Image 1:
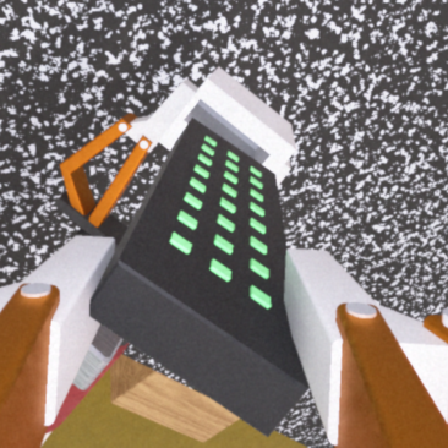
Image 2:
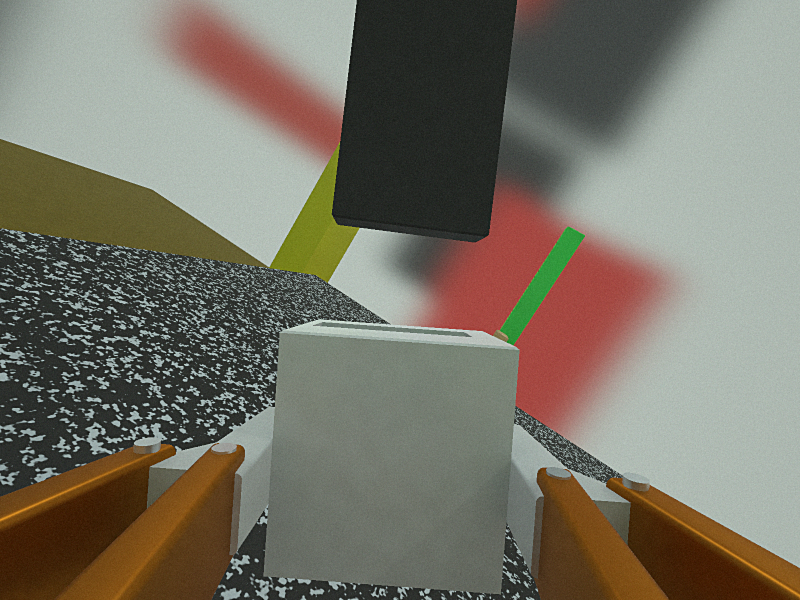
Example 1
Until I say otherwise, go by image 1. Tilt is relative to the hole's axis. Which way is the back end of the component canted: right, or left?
It's canted right.

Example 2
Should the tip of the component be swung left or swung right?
It should be swung right.

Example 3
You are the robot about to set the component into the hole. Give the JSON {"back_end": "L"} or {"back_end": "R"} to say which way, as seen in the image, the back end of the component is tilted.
{"back_end": "R"}

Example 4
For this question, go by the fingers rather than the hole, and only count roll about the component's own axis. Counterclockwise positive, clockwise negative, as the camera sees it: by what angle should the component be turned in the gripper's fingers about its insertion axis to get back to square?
31°

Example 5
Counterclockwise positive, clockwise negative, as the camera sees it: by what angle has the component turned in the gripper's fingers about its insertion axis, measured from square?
-31°

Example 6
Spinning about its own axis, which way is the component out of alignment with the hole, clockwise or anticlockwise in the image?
It's out anticlockwise.

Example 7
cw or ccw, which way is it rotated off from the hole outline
ccw

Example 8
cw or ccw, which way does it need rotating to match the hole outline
cw

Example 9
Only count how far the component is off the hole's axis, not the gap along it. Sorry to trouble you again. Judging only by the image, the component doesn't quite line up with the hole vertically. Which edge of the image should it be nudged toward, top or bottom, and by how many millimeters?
Top, 1.6 mm

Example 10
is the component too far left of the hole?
no

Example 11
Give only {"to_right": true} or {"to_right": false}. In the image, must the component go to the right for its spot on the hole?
{"to_right": false}

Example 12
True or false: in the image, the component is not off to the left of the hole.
True
